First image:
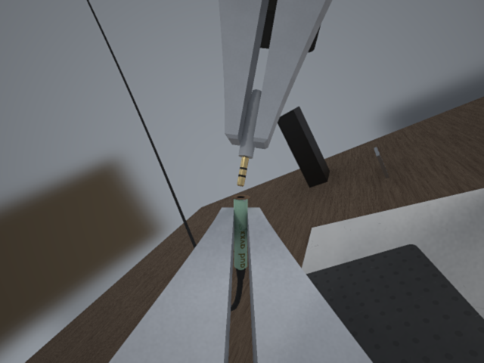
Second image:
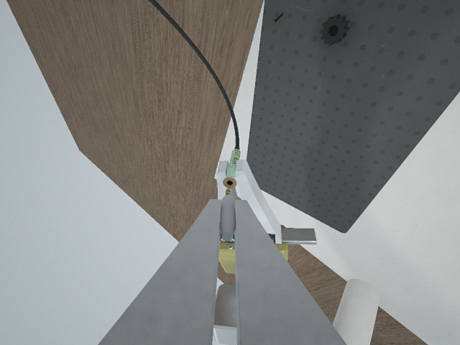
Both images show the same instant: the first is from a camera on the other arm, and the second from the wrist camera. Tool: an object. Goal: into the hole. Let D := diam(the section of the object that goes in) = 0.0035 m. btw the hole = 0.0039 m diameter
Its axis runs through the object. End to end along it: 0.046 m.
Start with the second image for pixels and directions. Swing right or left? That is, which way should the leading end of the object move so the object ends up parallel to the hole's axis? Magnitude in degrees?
4 degrees right

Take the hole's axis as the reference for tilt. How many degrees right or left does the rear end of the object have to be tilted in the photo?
4° left.

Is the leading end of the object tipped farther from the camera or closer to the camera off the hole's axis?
farther

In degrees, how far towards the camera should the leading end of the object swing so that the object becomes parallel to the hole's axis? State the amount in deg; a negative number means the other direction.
19
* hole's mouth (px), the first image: (240,197)
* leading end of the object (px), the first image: (240,186)
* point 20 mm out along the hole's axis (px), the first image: (240,154)
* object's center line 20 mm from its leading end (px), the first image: (247,144)
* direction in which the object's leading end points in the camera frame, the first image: [-0.18, 0.98, -0.08]
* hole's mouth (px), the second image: (229,182)
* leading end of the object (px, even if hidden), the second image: (228,190)
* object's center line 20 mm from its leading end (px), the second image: (228,205)
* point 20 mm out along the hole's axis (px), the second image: (224,205)
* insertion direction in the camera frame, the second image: [0.14, -0.61, 0.78]
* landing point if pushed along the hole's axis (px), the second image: (229,184)
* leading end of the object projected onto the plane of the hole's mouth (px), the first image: (240,197)

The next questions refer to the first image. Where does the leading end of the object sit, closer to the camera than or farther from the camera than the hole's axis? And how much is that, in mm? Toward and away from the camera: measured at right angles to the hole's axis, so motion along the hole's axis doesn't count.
1 mm closer
